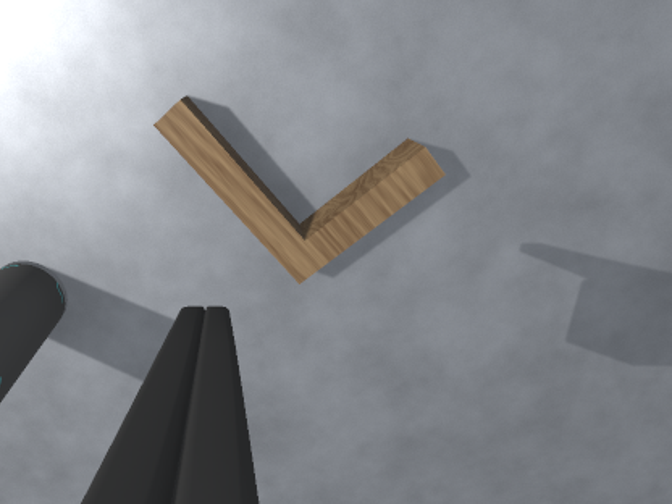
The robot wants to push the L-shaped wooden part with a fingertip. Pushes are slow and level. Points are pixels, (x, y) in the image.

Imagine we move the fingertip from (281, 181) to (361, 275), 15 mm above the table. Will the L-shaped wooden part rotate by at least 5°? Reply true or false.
false
